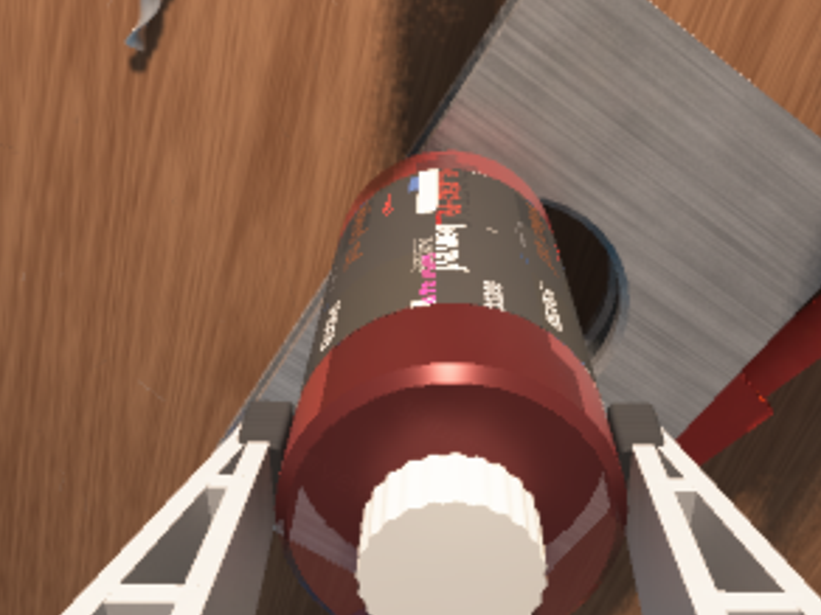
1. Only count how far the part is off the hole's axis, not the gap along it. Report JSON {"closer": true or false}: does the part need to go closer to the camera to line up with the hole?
{"closer": false}

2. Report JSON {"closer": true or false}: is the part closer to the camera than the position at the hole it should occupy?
{"closer": true}

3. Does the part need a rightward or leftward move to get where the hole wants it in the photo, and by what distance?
Rightward, 15 mm

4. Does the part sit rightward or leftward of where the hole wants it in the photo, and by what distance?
Leftward, 15 mm
